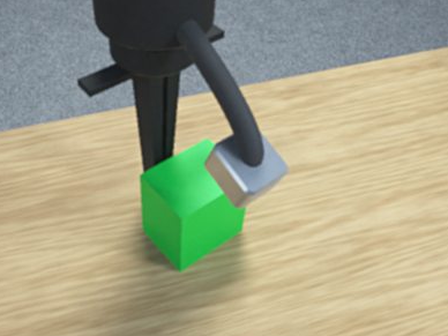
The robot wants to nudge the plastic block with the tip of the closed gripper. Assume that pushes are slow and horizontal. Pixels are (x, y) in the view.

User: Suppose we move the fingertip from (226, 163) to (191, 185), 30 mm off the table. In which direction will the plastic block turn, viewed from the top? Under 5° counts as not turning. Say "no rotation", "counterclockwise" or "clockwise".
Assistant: counterclockwise
